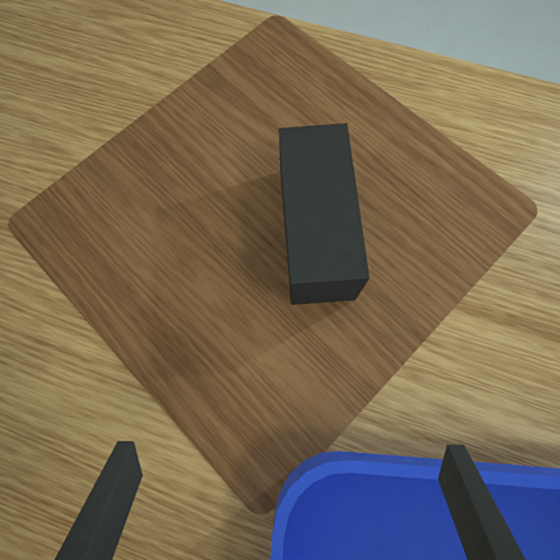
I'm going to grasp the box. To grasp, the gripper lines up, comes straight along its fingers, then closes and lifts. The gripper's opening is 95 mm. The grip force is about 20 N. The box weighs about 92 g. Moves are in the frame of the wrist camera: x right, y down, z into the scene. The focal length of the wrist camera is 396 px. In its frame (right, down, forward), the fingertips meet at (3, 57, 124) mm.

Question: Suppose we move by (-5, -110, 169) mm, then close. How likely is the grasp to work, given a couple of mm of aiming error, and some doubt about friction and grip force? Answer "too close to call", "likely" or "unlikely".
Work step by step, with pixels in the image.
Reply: Open fingertips: (212, 207) and (341, 207)
Their height above the table: 44 mm
Way in: a finger hits the box at (345, 231).
Answer: unlikely

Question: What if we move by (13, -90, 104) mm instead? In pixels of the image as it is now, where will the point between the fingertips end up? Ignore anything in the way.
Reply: (307, 221)

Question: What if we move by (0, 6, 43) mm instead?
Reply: (286, 428)
